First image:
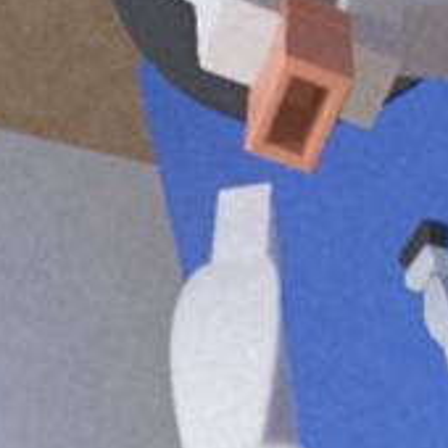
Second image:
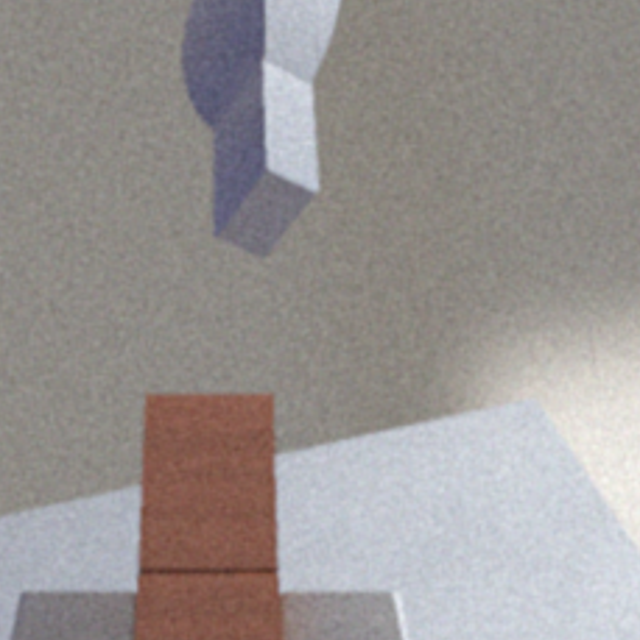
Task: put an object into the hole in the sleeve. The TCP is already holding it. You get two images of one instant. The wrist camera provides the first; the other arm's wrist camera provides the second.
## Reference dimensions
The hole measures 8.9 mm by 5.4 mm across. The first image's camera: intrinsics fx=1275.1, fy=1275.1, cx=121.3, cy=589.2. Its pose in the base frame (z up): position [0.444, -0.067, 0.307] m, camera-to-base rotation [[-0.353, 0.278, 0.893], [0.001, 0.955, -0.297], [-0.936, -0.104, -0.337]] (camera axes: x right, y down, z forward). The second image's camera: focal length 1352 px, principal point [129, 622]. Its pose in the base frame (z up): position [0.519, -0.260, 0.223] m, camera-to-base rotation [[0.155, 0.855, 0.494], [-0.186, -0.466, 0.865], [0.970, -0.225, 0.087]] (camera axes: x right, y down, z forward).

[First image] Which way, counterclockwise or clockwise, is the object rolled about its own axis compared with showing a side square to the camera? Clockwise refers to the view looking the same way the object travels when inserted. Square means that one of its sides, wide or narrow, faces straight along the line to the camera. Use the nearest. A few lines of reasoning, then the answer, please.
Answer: Across its tip, its midline runs from [227, 227] to [274, 220]
Square to the camera, that would run from [227, 222] to [274, 224]
So it's rolled about 12° counterclockwise
So: counterclockwise

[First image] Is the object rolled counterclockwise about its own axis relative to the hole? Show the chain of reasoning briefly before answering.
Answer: Across its tip, its midline runs from [227, 227] to [274, 220]
Matched to the hole, that would run from [228, 215] to [272, 231]
So it's rolled about 30° counterclockwise
So: yes

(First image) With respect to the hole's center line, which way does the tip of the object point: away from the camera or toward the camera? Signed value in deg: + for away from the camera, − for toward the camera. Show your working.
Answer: Tip at [250, 223]
30 mm back along its center line: [240, 383]
If it were straight, that would be at [240, 383]
The difference has a component of 0.0 px toward the camera
At about 9.45 px/mm, that's 0.0 / 9.45 = 0.0 mm
Its rear end leans asin(0.0 / 30) = 0° that way
So: 0

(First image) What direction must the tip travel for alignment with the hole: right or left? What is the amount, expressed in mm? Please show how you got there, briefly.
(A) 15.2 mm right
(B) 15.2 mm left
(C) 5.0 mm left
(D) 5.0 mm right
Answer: Tip at [250, 223], hole at [298, 118]
Gap along the axis ≈ 28.2 mm
Pushed straight in, it lands at [258, 113]
Its miss has a component of 40.9 px left
Scale that way ≈ 8.26 px/mm
Offset = 40.9 / 8.26 = 5.0 mm
So: D

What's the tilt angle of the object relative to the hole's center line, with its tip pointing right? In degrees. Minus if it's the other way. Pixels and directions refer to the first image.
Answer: 0

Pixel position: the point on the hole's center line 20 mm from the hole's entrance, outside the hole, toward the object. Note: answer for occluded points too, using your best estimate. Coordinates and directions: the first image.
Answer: [298, 193]

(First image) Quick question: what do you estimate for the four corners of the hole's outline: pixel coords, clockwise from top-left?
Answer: [292, 76], [334, 91], [304, 158], [264, 143]

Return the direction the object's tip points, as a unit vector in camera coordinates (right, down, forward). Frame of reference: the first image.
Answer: [0.10, -0.68, 0.72]

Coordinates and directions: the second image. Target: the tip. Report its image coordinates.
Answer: [265, 216]

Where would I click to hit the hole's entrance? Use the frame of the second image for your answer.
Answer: [208, 448]

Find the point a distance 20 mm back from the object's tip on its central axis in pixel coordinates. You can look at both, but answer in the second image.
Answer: [261, 80]

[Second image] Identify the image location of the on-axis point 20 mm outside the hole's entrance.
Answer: [209, 268]

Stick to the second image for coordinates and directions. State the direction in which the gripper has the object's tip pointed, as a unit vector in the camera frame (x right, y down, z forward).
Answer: [-0.04, 0.82, -0.57]

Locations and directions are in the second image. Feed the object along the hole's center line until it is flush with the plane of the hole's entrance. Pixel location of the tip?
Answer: [272, 459]
